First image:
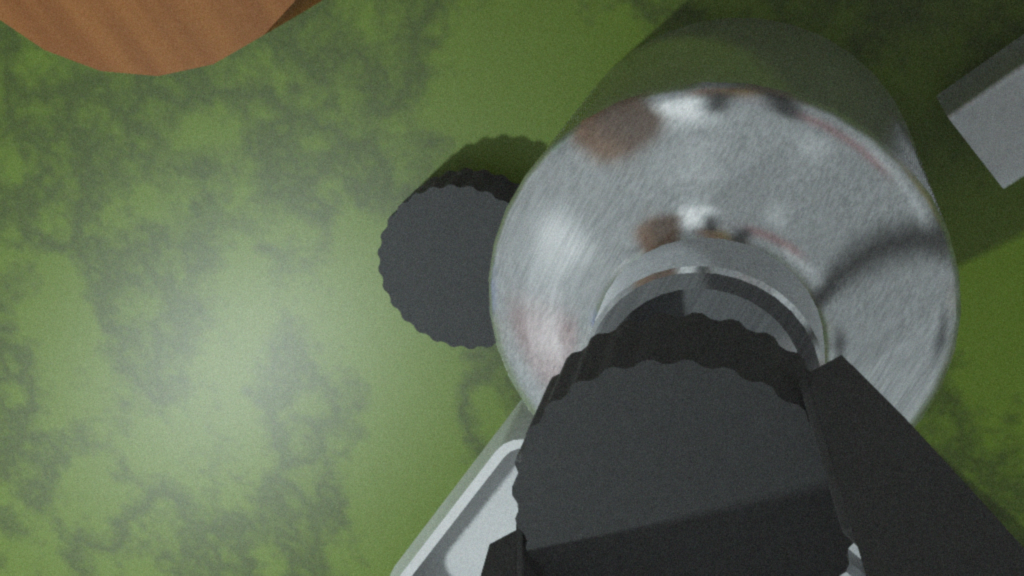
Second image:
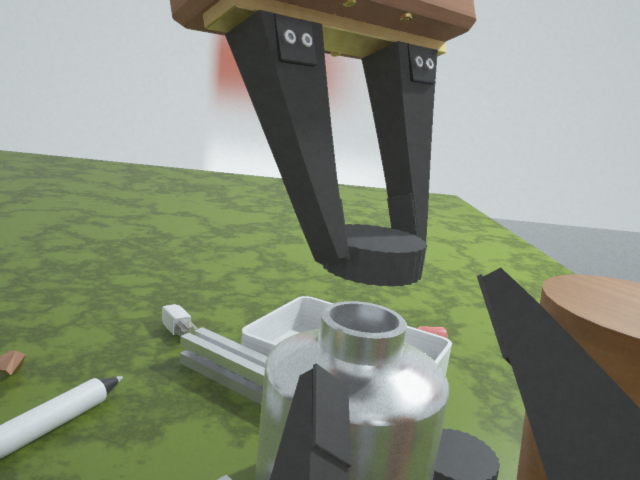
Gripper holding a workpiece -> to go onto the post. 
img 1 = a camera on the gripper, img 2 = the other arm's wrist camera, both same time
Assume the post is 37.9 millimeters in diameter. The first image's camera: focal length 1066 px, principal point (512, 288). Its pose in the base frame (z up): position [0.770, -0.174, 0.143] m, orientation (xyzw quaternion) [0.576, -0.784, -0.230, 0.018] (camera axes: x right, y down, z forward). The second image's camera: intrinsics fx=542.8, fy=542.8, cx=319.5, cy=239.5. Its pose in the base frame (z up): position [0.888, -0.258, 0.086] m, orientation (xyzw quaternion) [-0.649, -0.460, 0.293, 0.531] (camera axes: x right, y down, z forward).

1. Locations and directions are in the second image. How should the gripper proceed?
It's lined up and straight, so guide it straight on.
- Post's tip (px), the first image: (700, 379)
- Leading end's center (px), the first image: (687, 455)
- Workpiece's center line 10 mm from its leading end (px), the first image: (681, 495)
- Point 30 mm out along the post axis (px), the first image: (683, 483)
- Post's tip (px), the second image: (364, 317)
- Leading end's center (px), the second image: (371, 268)
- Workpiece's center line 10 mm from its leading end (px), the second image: (374, 246)
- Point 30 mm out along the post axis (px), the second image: (373, 252)
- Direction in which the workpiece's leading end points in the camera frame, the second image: [-0.11, 0.96, 0.26]
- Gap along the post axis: 0.023 m
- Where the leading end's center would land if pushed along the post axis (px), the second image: (364, 317)
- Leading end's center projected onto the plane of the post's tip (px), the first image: (700, 379)
